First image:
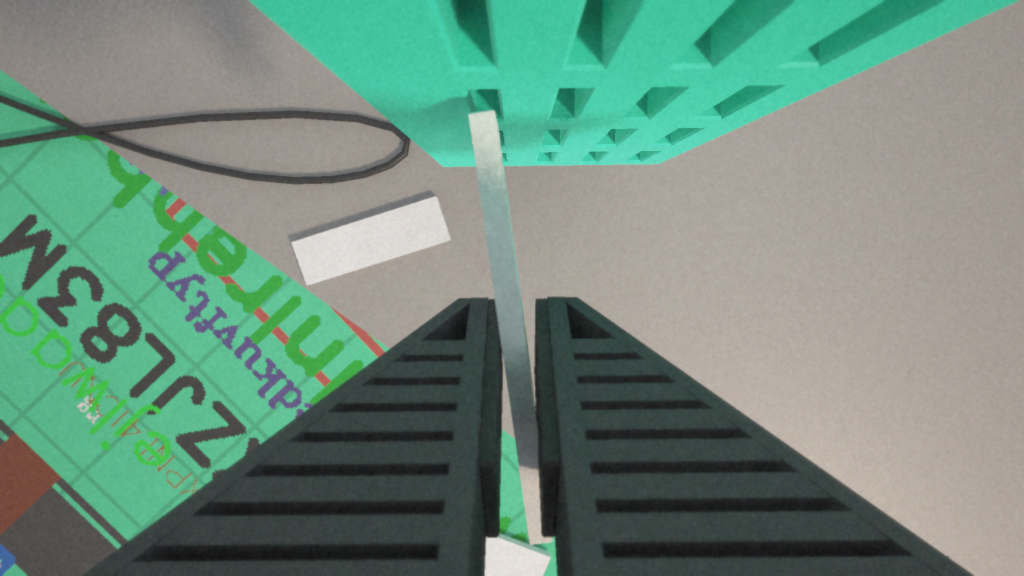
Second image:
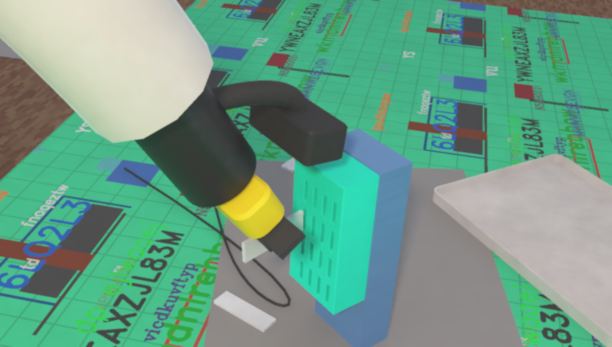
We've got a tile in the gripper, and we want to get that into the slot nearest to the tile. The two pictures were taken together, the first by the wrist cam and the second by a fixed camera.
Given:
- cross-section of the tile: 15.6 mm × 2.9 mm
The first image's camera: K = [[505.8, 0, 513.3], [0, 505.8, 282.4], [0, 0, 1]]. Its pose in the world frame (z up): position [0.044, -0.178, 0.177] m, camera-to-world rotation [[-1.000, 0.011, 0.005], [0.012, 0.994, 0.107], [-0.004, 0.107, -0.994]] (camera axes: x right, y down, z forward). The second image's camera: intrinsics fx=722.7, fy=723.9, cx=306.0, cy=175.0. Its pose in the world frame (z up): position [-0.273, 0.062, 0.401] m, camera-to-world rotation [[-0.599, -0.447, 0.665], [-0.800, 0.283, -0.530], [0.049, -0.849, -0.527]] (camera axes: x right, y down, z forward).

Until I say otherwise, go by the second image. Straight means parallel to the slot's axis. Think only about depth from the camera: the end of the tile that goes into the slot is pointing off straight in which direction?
Away from the camera
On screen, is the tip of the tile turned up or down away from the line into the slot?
up
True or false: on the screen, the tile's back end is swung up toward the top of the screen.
False
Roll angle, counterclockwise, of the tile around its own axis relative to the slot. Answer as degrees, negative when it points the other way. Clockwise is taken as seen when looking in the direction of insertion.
0
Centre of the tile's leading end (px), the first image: (485, 122)
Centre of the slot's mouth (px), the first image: (485, 107)
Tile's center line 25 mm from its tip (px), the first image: (512, 317)
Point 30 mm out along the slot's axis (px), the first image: (489, 345)
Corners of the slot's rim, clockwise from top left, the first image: (465, 90), (497, 89), (501, 121), (477, 121)
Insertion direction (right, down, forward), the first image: [-0.01, -0.99, -0.11]
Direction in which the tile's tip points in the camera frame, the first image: [-0.13, -0.98, -0.15]
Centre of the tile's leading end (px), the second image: (302, 219)
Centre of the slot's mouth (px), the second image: (304, 218)
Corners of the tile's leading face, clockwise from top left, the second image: (300, 209), (303, 211), (303, 229), (300, 227)
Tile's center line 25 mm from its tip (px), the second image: (274, 235)
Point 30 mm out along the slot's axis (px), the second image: (268, 233)
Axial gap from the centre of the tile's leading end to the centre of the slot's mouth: 1.7 mm
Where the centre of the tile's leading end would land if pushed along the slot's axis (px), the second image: (303, 218)
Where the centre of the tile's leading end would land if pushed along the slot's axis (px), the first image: (485, 108)
